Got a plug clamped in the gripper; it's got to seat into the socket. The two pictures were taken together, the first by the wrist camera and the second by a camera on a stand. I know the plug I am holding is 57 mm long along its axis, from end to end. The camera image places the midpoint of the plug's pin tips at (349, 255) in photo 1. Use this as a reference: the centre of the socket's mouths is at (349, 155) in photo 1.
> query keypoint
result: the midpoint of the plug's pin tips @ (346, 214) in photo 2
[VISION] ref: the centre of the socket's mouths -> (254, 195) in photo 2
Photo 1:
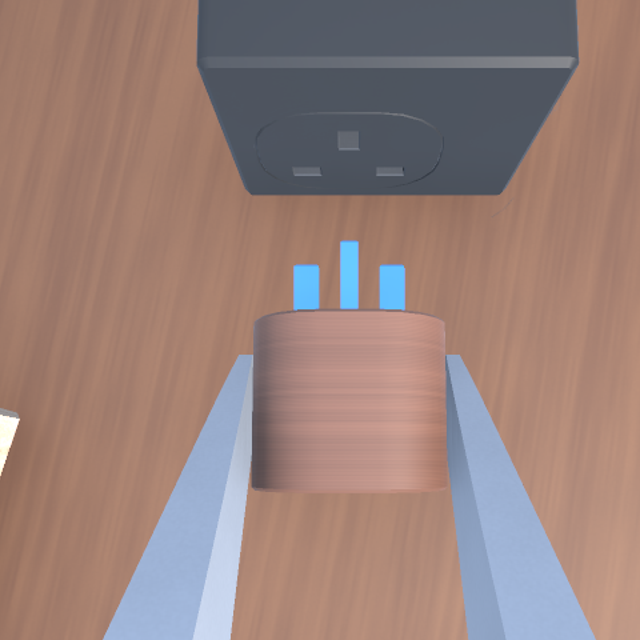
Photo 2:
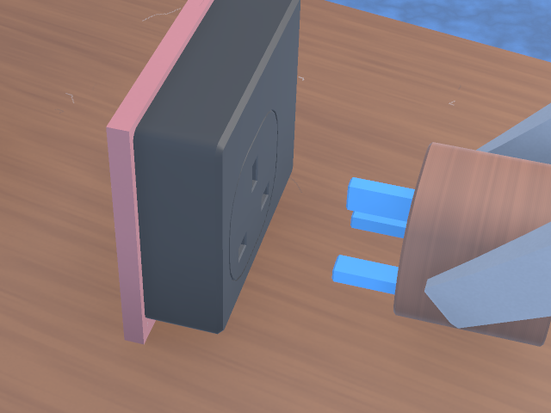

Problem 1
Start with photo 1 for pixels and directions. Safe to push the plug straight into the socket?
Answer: Yes. It's lined up and straight, so push it straight in.
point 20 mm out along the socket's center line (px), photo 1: (349, 233)
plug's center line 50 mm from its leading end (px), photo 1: (349, 460)
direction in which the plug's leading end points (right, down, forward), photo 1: [0.00, -0.99, 0.11]
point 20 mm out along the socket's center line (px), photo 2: (326, 209)
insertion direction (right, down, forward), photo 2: [-0.96, -0.20, 0.19]
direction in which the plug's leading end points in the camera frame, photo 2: [-0.96, -0.20, 0.18]
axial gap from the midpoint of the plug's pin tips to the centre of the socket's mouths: 25.5 mm
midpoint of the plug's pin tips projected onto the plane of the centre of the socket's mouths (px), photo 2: (254, 195)
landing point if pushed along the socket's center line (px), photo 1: (349, 155)
